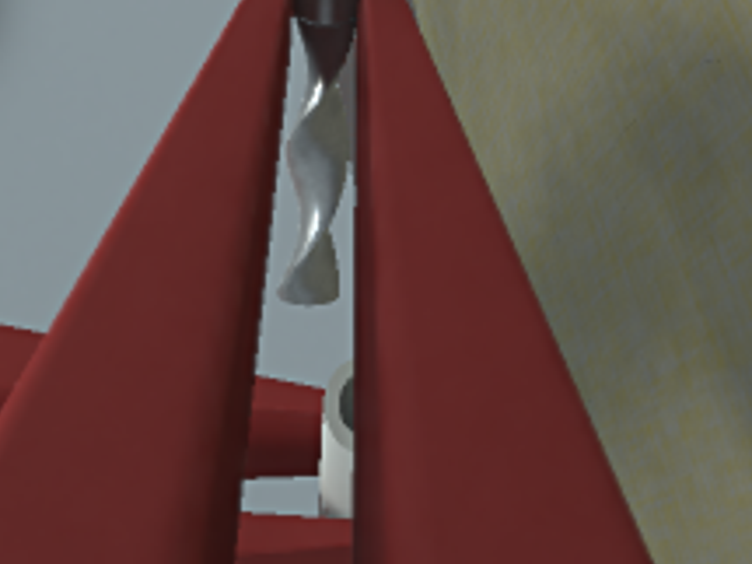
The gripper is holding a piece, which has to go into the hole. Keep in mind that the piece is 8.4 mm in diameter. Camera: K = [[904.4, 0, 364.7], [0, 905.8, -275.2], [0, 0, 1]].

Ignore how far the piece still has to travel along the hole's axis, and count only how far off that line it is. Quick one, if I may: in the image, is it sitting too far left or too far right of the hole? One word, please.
left
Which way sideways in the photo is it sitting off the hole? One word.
left
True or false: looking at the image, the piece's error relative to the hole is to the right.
False
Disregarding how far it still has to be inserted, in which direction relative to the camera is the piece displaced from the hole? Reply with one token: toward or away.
away
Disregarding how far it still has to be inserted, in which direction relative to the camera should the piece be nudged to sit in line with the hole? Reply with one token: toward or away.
toward
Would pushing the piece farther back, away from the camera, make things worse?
Yes
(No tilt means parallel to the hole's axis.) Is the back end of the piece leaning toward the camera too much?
No
